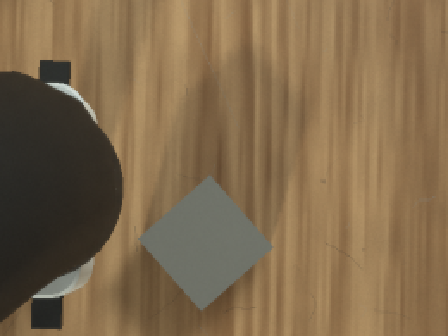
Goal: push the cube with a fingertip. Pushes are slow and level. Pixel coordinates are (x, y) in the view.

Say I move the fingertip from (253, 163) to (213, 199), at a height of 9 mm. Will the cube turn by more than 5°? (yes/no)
yes
